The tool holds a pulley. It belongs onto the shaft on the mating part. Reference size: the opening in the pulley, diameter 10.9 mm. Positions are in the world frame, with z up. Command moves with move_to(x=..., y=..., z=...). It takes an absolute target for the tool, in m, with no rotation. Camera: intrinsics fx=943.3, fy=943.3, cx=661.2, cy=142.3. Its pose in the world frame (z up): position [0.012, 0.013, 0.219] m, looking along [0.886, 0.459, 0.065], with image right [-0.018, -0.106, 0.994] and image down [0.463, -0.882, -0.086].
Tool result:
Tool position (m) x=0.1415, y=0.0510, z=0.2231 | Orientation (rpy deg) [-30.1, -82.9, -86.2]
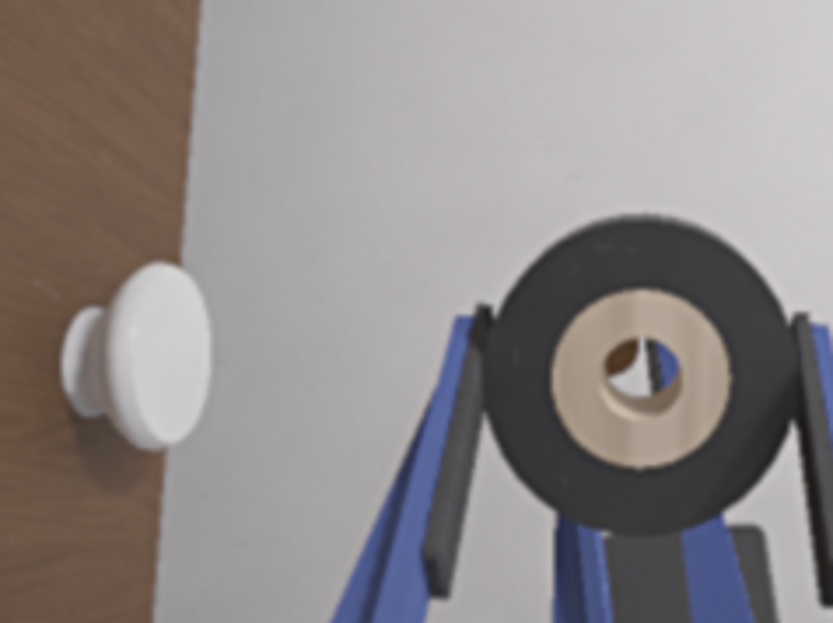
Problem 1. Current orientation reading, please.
[-30.1, -82.9, -86.2]

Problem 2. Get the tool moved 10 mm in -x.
move_to(x=0.1315, y=0.0510, z=0.2231)

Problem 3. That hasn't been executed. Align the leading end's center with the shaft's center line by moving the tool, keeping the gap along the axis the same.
move_to(x=0.1413, y=0.0519, z=0.2183)
